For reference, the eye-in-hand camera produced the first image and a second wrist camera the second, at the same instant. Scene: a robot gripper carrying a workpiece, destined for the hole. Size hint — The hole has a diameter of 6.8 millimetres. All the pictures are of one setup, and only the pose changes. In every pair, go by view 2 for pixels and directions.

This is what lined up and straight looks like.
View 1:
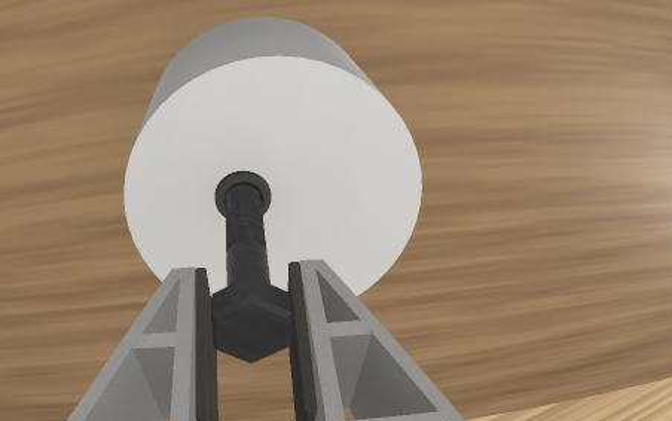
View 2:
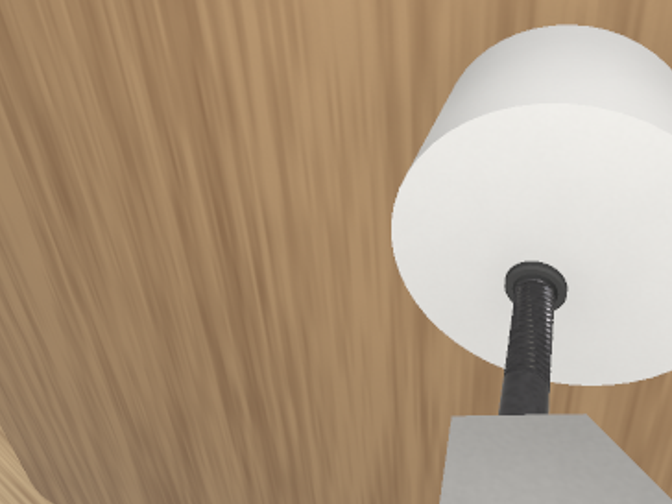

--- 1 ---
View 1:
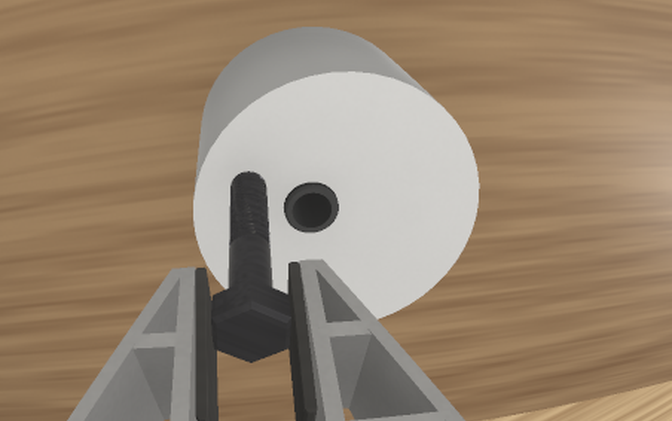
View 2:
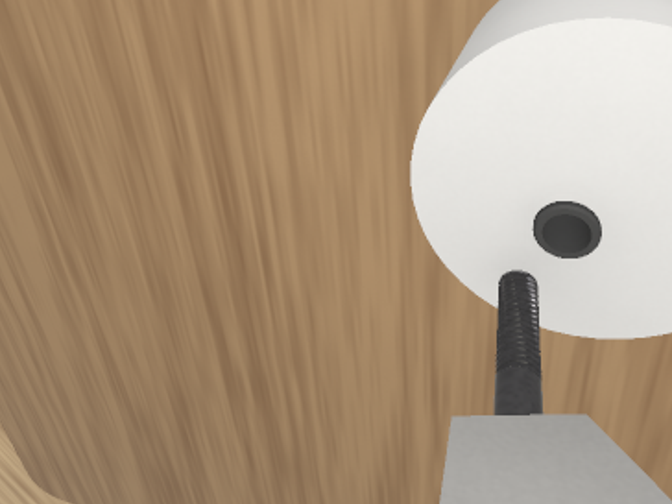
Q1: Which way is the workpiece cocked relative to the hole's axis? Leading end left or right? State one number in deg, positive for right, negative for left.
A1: -5

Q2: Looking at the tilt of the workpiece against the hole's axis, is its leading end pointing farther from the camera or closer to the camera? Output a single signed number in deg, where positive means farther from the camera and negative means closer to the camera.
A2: -2

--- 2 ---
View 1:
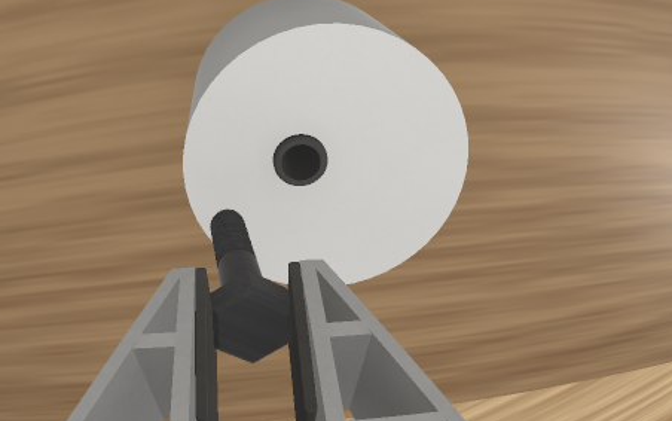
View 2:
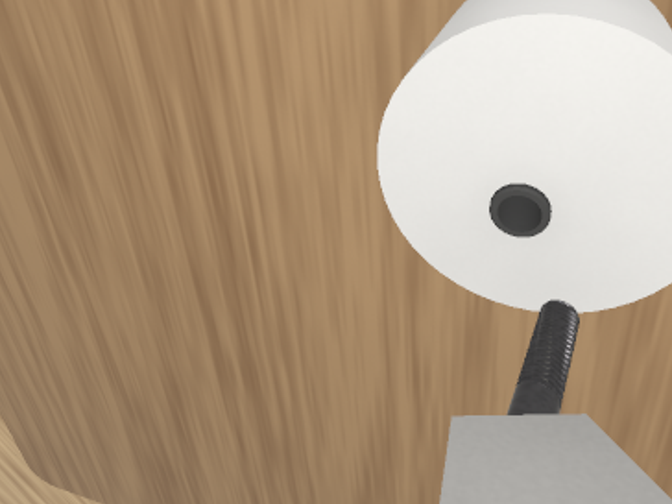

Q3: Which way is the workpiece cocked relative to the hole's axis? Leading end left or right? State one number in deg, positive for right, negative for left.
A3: 9

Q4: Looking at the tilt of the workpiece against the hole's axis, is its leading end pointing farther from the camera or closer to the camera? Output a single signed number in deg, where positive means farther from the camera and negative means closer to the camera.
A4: 6

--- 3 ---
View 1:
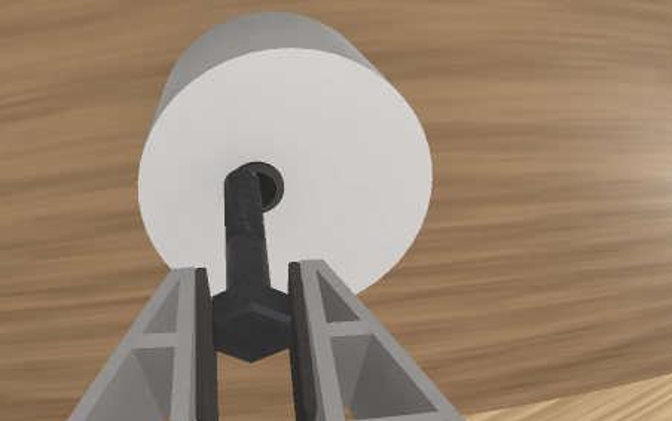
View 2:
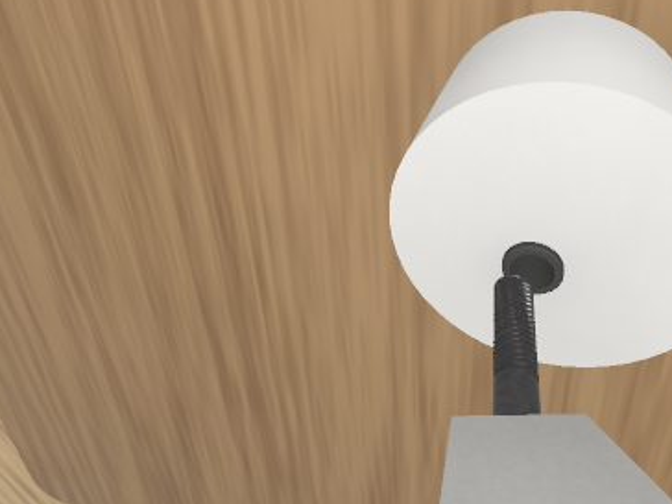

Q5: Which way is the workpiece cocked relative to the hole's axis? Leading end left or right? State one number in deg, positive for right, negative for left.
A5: -7

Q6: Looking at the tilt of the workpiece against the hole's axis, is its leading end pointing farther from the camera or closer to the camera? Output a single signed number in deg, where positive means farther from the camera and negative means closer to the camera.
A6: 0
